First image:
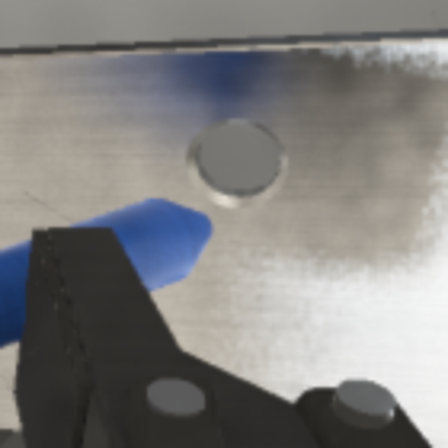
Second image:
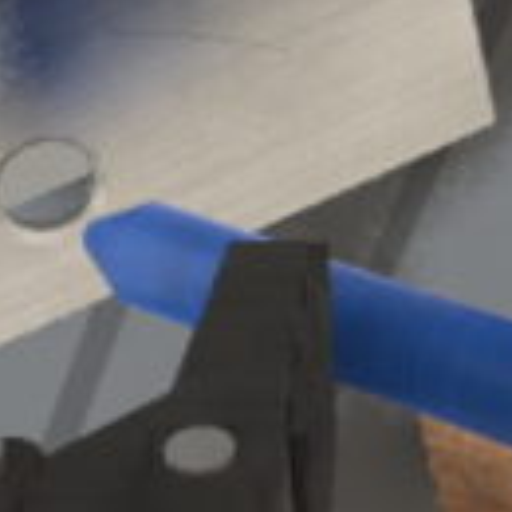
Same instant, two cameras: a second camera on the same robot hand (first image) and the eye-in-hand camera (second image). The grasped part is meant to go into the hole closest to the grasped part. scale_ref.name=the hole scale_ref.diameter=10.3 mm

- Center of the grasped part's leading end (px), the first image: (201,226)
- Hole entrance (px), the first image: (236,164)
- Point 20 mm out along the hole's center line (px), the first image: (205,239)
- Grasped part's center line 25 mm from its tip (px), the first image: (36,285)
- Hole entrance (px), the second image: (49,191)
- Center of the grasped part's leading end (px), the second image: (94,235)
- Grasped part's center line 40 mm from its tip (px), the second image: (455,363)
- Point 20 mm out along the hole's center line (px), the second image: (102,287)
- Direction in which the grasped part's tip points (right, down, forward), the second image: [-0.86, -0.29, 0.42]
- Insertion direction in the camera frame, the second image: [-0.43, -0.51, 0.75]
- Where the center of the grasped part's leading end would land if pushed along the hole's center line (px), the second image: (58,172)
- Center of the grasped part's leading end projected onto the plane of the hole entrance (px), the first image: (223,175)

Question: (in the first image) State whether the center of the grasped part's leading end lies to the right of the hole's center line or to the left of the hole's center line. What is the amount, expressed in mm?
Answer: Left, 1 mm

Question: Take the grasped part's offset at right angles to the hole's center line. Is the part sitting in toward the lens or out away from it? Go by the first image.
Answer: out

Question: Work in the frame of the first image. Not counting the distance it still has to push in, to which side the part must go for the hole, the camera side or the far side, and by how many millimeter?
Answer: To the camera side, 2 mm.
